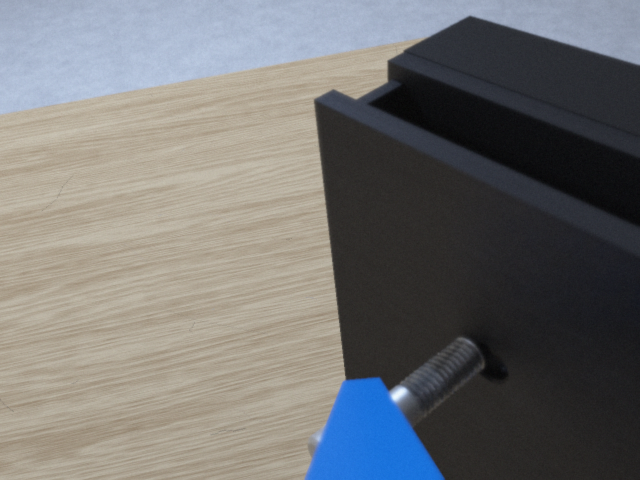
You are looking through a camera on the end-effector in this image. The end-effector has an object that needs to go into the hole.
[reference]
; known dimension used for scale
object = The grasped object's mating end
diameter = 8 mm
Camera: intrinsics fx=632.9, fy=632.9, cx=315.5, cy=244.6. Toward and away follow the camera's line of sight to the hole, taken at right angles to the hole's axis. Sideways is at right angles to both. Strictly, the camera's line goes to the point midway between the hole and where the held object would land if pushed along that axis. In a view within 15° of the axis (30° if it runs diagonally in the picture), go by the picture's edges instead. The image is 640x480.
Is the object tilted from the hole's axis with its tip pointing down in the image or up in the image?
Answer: Down
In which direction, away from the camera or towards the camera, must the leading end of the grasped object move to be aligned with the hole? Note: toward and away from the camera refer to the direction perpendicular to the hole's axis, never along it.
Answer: Towards
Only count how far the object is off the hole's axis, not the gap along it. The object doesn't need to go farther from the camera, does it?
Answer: No, it doesn't.
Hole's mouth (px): (487, 363)
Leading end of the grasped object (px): (470, 352)
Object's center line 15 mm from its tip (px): (418, 395)
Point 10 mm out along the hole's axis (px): (454, 393)
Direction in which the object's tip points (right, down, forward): [0.78, -0.48, 0.40]
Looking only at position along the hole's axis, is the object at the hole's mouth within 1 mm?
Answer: Yes
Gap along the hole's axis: 0.3 mm
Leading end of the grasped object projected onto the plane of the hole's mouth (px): (471, 351)
